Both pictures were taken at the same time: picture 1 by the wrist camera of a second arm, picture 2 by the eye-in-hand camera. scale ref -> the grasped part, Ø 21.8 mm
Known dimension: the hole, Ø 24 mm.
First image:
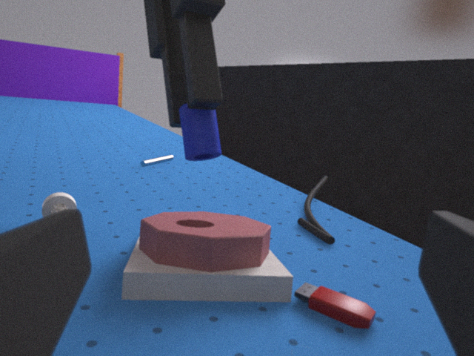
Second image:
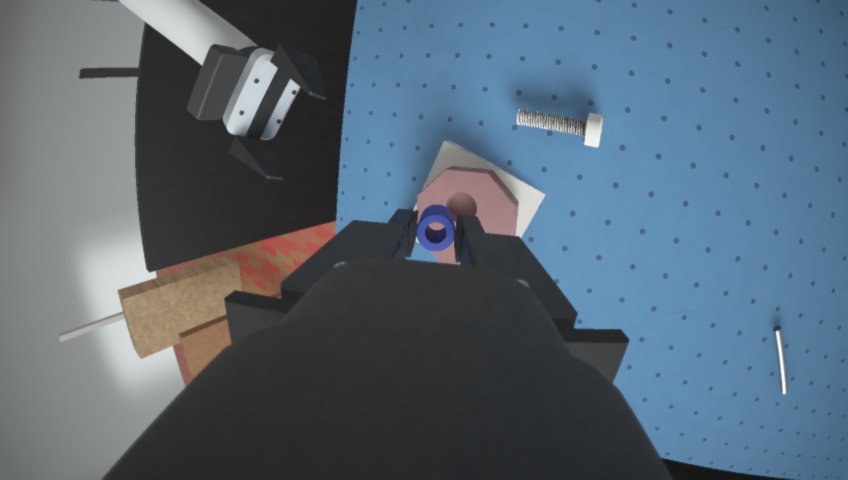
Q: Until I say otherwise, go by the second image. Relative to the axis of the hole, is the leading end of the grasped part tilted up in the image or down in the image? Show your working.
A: Leading end at [436, 221]
30 mm back along its center line: [435, 232]
If it were straight, that would be at [419, 234]
The difference has a component of 3.0 px up in the image
At about 1.71 px/mm, that's 3.0 / 1.71 = 1.8 mm
Its tail end leans asin(1.8 / 30) = 3° that way, so its leading end points down in the image
=> Down
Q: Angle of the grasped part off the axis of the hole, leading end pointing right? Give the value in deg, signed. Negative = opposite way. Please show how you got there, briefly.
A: Leading end at [436, 221]
30 mm back along its center line: [435, 232]
If it were straight, that would be at [419, 234]
The difference has a component of 15.7 px right
At about 1.69 px/mm, that's 15.7 / 1.69 = 9.3 mm
Its tail end leans asin(9.3 / 30) = 18° that way, so its leading end points left
=> -18
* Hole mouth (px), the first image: [195, 223]
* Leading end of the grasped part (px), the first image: [203, 156]
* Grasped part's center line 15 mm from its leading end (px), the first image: [200, 132]
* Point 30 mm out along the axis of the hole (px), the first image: [198, 174]
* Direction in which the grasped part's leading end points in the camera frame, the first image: [0.14, 0.98, -0.17]
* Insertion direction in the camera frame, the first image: [-0.08, 0.99, 0.06]
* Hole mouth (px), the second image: [461, 208]
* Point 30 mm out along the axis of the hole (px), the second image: [449, 217]
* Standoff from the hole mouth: 41.4 mm
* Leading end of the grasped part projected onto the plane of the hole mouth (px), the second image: [455, 207]
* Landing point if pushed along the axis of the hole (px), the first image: [198, 225]
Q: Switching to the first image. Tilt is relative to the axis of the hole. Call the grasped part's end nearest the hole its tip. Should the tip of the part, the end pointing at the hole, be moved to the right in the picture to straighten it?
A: No
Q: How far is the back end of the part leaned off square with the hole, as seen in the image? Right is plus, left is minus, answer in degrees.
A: -11°
